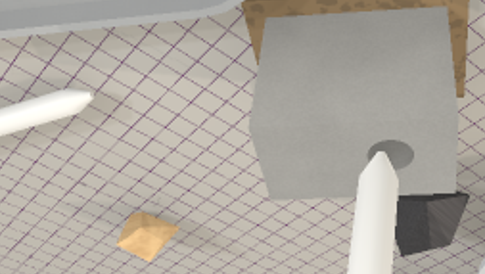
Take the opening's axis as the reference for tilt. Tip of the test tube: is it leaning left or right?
Right.
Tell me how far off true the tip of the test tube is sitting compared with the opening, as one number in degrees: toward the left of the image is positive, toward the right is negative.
-5°
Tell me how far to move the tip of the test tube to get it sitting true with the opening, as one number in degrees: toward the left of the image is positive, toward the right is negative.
5°
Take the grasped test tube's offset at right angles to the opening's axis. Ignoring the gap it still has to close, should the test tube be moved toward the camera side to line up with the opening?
No
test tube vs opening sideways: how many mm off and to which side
2.1 mm, left
